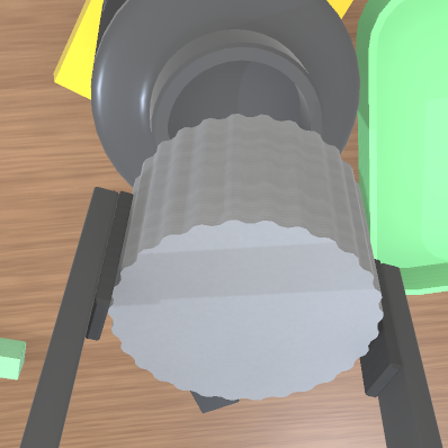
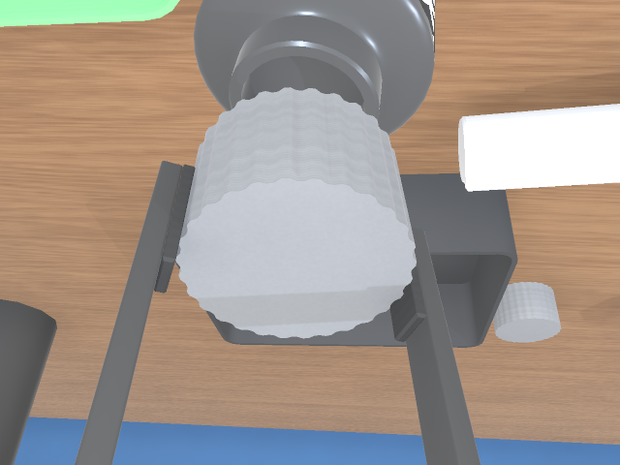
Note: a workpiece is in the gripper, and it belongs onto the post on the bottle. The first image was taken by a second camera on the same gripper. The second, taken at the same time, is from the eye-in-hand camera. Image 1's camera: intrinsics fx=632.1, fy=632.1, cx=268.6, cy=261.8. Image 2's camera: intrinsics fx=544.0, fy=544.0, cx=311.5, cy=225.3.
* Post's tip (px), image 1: (240, 132)
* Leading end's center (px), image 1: (247, 213)
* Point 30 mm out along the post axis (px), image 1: (264, 197)
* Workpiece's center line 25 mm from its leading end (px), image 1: (246, 313)
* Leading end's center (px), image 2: (296, 176)
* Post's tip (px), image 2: (302, 108)
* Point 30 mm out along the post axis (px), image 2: (282, 200)
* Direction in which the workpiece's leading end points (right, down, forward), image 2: [-0.02, -0.70, 0.72]
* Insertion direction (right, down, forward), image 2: [0.14, -0.80, 0.59]
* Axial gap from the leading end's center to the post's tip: 26.9 mm
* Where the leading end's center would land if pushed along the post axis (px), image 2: (313, 94)
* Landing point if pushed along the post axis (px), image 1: (228, 154)

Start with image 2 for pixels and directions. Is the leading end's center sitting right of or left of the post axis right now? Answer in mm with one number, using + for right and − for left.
1.9

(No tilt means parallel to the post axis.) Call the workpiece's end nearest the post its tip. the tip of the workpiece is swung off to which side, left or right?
left

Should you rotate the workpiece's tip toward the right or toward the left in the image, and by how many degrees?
Toward the right, 7°

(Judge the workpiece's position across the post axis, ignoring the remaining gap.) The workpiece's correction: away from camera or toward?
Away from the camera.

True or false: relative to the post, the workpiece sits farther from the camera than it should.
False

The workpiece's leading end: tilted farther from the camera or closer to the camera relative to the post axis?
Farther

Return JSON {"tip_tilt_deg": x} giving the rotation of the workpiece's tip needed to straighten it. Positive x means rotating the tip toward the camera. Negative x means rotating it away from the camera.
{"tip_tilt_deg": 11}
